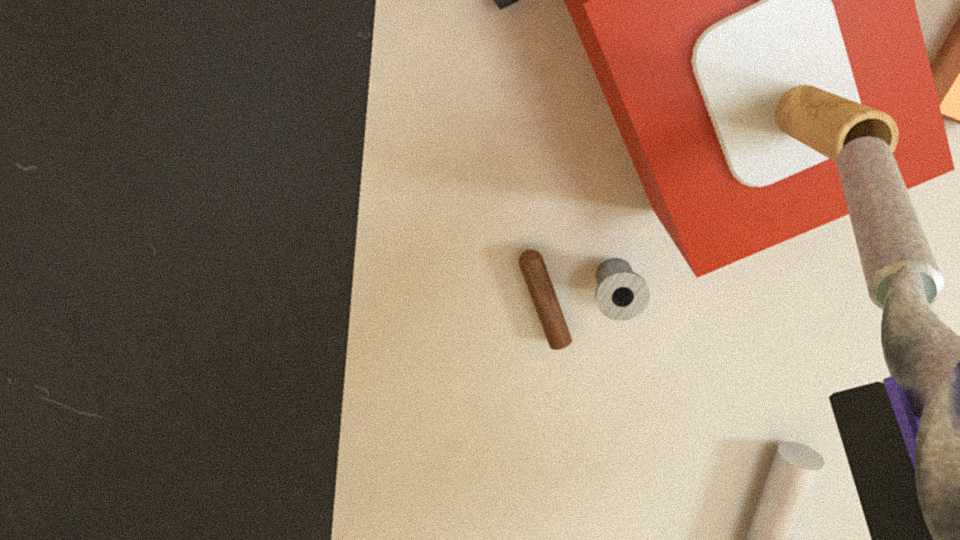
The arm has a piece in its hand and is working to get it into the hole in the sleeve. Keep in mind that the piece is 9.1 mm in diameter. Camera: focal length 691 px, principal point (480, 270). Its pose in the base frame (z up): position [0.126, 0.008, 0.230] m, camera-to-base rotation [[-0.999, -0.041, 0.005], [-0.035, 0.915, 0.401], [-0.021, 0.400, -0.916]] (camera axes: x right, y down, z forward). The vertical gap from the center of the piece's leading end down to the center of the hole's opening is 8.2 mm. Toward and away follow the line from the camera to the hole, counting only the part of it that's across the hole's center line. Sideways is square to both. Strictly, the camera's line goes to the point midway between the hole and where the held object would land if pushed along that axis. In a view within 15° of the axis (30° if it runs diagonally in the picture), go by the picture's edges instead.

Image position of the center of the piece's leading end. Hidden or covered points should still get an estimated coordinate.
(863, 157)

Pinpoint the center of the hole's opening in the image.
(867, 142)

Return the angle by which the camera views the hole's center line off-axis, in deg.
30

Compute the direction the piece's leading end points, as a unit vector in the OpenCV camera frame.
[0.30, -0.55, 0.78]

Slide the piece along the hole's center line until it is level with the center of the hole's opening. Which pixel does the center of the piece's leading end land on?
(843, 147)

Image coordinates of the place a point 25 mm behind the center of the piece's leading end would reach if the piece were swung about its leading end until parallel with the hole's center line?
(941, 197)

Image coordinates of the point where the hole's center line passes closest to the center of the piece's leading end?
(888, 152)

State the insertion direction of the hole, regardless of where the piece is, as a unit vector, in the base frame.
[0.00, 0.00, -1.00]

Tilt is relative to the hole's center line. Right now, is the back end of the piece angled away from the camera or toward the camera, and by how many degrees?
Toward the camera, 11 degrees

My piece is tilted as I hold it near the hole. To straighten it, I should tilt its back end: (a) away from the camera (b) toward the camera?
a

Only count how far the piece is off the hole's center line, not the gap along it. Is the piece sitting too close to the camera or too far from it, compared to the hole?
Too close

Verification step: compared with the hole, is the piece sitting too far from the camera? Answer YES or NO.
NO

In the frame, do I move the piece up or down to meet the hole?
up

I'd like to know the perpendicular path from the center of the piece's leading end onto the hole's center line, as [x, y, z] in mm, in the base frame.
[-4.4, -1.2, 0.0]

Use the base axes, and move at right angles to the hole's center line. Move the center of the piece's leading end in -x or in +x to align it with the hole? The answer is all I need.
-x

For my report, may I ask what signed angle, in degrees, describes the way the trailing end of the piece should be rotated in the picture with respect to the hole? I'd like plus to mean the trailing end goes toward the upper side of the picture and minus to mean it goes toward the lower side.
+17°

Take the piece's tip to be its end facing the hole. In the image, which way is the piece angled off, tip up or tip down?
Tip up
